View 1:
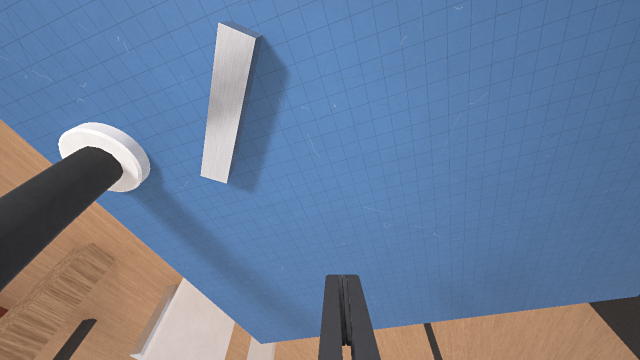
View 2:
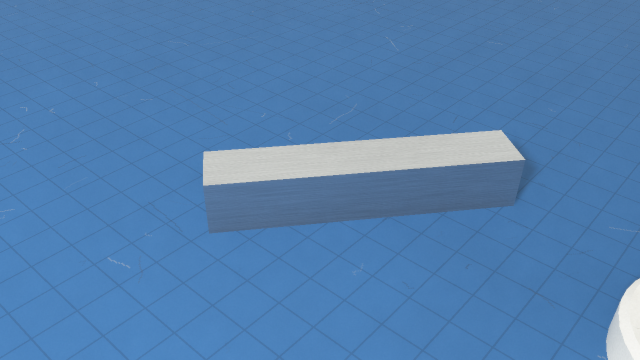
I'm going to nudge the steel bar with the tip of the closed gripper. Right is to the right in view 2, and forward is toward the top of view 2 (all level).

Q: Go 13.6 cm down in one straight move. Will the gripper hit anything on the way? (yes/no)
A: no
